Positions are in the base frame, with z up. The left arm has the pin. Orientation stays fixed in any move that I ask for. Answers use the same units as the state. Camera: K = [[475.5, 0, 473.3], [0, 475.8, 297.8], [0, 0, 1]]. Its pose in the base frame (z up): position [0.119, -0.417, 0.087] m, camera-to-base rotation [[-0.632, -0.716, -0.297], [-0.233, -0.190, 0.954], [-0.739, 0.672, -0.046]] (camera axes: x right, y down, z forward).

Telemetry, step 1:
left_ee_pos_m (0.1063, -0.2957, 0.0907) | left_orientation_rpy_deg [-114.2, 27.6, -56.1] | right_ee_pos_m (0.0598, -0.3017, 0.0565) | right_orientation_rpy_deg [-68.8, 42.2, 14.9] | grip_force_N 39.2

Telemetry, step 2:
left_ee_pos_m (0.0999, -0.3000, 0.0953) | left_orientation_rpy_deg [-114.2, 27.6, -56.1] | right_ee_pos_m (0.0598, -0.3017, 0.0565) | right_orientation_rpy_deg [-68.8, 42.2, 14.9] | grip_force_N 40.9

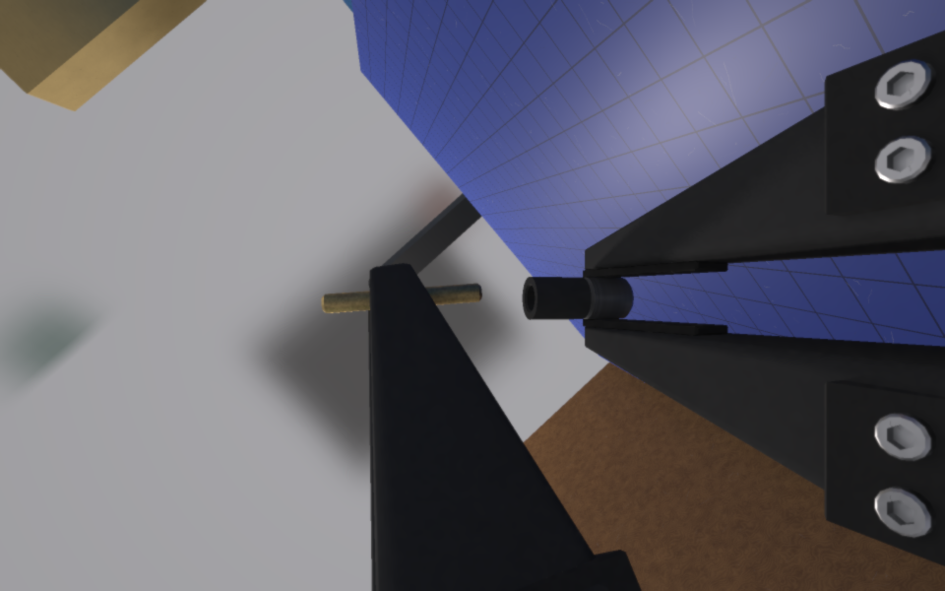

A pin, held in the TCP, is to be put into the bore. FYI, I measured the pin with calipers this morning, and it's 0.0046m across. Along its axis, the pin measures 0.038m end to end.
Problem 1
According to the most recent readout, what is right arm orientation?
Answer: [-68.8, 42.2, 14.9]
